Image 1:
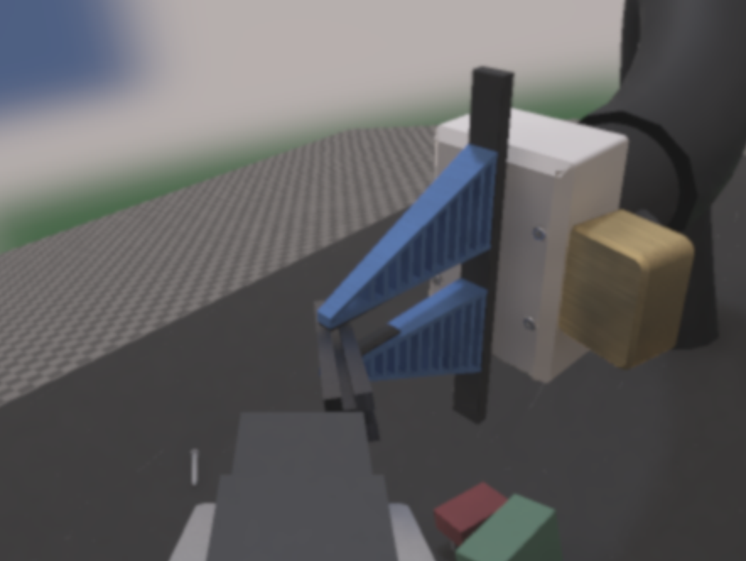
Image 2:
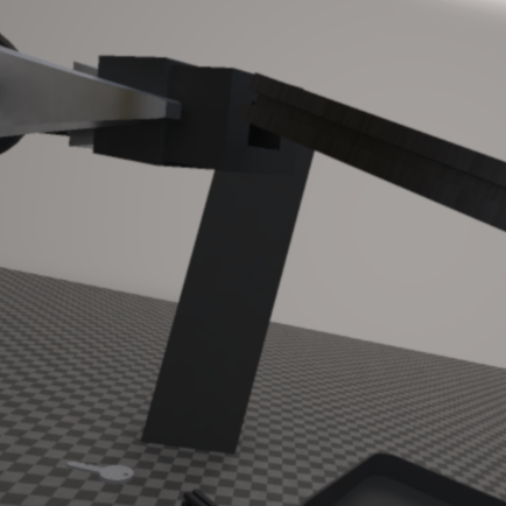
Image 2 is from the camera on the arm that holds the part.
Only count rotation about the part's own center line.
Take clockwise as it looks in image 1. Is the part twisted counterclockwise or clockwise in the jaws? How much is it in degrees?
Counterclockwise, 7 deg

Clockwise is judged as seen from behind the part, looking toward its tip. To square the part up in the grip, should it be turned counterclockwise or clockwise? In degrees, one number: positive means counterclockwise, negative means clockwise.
+7
